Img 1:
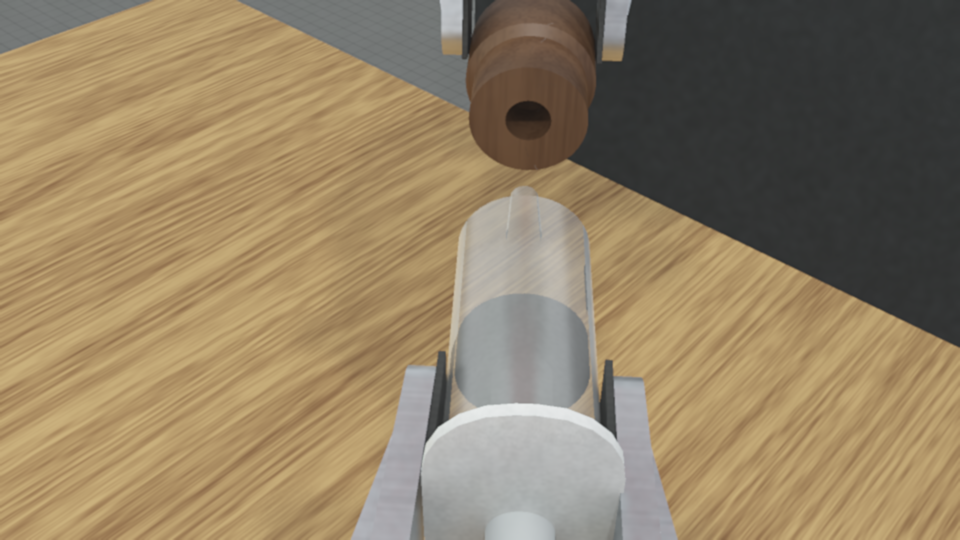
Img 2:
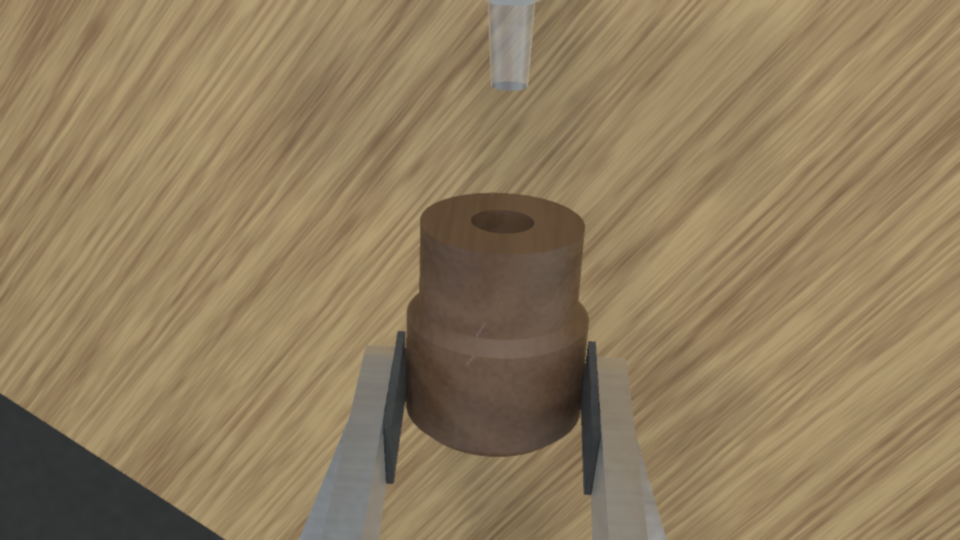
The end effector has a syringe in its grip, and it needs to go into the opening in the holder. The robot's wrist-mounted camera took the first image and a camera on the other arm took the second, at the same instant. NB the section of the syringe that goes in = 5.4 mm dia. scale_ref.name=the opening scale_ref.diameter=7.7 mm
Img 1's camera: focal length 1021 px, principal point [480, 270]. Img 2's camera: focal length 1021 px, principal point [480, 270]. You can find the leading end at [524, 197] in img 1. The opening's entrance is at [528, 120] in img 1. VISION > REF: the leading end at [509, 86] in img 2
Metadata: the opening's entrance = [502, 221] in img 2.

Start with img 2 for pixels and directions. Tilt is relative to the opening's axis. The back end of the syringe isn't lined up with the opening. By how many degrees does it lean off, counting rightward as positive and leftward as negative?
-2°

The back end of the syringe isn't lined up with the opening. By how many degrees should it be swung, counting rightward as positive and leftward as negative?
+2°

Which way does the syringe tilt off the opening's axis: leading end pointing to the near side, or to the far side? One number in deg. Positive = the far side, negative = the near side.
0

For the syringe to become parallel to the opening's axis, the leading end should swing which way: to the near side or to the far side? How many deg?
0°

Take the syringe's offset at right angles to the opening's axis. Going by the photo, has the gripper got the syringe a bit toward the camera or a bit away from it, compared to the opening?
A bit away from the camera, 4.5 mm.

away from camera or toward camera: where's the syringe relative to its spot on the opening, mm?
away from camera, 4.5 mm
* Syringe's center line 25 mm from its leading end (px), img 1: [522, 303]
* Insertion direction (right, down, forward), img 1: [0.07, -0.64, 0.76]
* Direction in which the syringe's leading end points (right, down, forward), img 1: [0.04, -0.65, 0.76]
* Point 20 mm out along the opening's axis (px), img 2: [511, 55]
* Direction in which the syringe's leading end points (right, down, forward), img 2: [-0.01, 0.91, 0.41]
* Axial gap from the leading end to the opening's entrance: 15.4 mm
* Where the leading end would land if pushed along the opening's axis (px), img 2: [503, 208]
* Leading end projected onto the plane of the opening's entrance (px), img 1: [527, 143]
